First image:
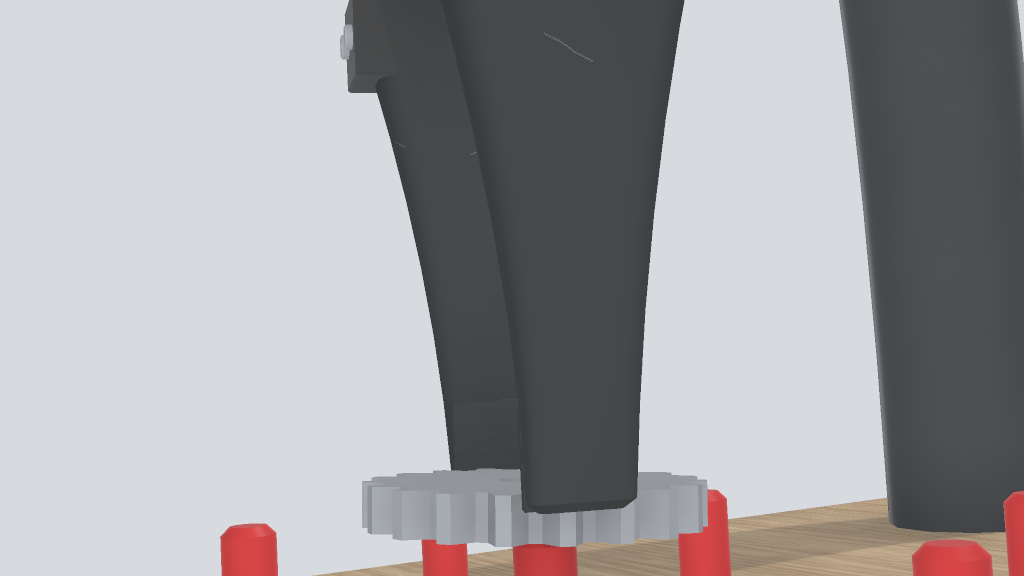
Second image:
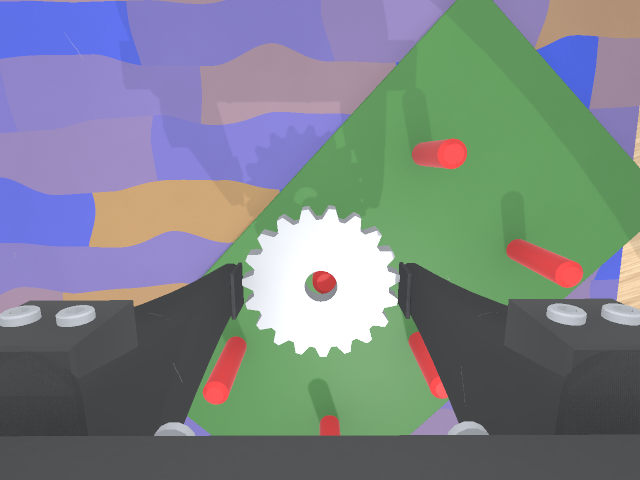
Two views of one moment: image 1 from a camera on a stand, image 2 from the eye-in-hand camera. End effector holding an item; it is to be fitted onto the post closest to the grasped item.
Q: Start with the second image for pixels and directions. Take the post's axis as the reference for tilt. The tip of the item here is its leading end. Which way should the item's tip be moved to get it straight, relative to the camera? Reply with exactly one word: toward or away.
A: away
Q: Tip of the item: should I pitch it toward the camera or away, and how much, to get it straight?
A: Away, 2.6°
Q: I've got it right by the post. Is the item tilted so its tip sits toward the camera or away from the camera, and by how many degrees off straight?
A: Tip toward the camera, 2.6°
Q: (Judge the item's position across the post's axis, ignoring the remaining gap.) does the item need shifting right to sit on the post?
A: yes
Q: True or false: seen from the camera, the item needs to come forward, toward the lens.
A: False
